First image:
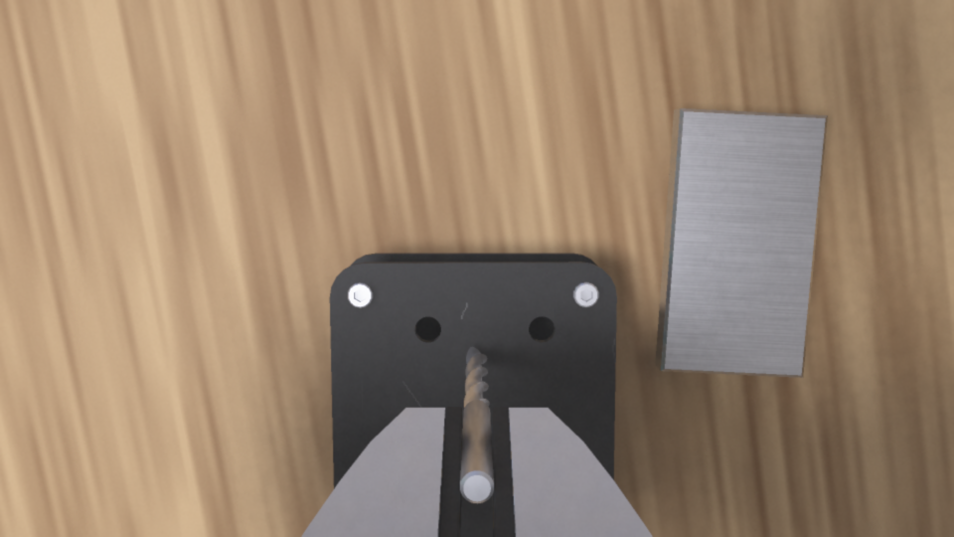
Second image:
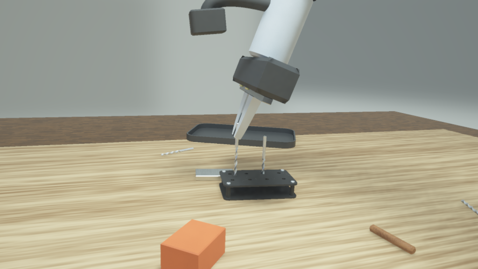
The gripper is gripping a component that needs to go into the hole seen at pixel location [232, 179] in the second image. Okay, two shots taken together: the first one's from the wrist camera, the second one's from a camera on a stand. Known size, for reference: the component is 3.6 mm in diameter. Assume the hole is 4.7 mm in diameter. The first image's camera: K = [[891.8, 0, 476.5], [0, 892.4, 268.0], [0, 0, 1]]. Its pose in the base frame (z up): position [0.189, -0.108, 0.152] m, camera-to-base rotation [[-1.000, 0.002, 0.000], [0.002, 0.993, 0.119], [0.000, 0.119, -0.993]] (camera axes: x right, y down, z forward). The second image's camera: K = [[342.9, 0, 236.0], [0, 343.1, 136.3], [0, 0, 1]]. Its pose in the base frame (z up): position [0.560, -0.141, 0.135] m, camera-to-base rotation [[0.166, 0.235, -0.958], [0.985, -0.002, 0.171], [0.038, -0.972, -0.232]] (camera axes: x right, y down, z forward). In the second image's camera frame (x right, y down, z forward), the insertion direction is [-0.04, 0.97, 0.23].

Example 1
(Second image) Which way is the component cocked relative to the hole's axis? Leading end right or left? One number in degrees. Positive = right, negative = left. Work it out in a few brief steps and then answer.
Leading end at [235, 175]
50 mm back along its center line: [237, 133]
If it were straight, that would be at [236, 133]
The difference has a component of 0.6 px right
At about 0.89 px/mm, that's 0.6 / 0.89 = 0.7 mm
Its tail end leans asin(0.7 / 50) = 1° that way, so its leading end points left
Answer: -1
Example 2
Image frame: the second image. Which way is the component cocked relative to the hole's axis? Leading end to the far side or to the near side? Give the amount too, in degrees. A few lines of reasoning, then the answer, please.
If it were straight, the component would be seen about 70° from end-on
It's seen about 70° from end-on
Its tail end leans 70 - 70 = 0°
Answer: 0 degrees
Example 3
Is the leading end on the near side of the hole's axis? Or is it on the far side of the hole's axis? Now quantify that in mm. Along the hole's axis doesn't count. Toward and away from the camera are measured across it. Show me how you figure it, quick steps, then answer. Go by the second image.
Leading end at [235, 175], hole at [232, 179]
Gap along the axis ≈ 2.2 mm
Pushed straight in, it lands at [234, 177]
Its miss has a component of 2.8 px to the far side
Scale that way ≈ 0.31 px/mm
Offset = 2.8 / 0.31 = 9.0 mm
Answer: far side, 9.0 mm
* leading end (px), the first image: [476, 355]
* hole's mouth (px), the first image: [428, 329]
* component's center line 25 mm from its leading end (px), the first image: [476, 394]
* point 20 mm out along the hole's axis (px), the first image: [421, 354]
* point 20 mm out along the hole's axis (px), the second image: [233, 163]
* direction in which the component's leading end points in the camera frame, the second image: [-0.05, 0.97, 0.23]
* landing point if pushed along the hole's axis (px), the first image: [476, 352]
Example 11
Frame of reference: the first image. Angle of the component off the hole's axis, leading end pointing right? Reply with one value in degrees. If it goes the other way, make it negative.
0
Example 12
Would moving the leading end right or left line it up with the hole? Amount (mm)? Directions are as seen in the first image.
left, 8.6 mm
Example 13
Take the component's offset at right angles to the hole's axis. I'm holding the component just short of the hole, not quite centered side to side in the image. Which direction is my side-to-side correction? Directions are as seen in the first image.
Leftward.
